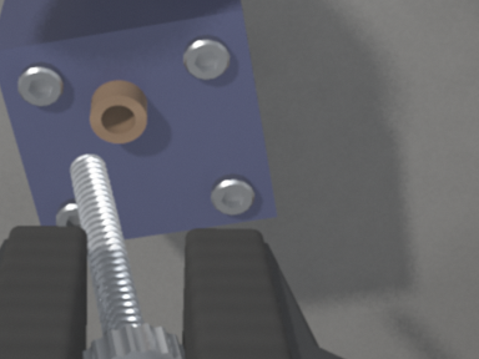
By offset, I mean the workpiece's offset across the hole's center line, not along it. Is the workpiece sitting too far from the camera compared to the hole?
No
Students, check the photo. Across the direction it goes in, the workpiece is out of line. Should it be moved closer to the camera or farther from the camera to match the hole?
Farther
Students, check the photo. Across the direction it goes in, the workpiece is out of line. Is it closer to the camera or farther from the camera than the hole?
Closer
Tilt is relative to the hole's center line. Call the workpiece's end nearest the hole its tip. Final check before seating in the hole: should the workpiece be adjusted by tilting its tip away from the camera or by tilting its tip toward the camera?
It should be adjusted by tilting its tip 3° away from the camera.
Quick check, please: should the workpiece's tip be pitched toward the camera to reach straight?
No
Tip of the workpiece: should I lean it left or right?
Right.
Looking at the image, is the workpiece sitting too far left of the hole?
Yes
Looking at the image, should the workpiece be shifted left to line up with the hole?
No
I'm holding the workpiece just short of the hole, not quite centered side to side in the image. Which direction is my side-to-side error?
Leftward.
